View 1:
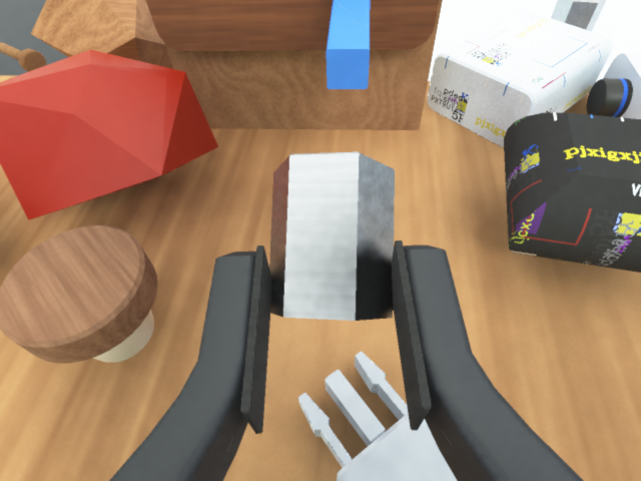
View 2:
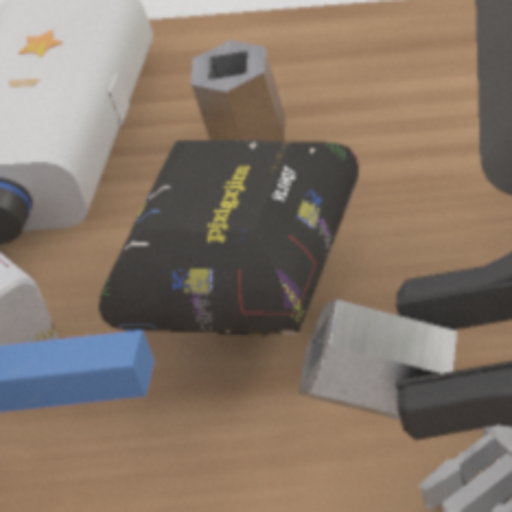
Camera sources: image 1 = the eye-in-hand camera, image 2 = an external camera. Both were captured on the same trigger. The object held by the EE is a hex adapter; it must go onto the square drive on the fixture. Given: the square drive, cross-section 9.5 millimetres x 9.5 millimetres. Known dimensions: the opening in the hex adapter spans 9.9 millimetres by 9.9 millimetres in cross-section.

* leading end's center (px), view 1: (332, 169)
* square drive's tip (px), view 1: (347, 70)
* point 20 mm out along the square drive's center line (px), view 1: (344, 123)
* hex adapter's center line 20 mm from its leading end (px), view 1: (329, 285)
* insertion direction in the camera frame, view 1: [0.08, -0.79, 0.61]
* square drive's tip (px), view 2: (143, 363)
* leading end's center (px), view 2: (317, 347)
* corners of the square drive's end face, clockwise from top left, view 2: (142, 328), (154, 360), (145, 397), (132, 365)
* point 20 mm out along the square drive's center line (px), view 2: (246, 351)
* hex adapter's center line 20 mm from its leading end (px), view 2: (413, 372)
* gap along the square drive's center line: 34.1 mm
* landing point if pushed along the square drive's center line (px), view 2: (141, 366)
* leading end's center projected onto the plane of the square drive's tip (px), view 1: (341, 67)
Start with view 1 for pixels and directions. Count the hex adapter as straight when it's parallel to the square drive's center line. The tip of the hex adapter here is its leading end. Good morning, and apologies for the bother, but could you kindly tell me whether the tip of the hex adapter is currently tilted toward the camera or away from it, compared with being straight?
Toward
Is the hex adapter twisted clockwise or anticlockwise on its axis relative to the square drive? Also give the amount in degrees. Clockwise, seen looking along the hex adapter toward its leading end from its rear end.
anticlockwise, 6 degrees
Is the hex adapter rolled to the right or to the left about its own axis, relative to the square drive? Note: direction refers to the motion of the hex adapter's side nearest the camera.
left
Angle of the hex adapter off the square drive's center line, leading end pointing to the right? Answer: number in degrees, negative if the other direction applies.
-3
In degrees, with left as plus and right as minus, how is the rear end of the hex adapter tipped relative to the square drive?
-3°
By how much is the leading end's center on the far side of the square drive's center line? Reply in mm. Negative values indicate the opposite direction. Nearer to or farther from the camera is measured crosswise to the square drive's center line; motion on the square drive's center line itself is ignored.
-0.5
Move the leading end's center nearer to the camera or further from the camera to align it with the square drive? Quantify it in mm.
further, 0.5 mm
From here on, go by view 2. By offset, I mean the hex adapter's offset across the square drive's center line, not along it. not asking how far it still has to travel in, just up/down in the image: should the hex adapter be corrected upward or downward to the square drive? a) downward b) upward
b
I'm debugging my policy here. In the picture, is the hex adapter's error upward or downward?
Downward
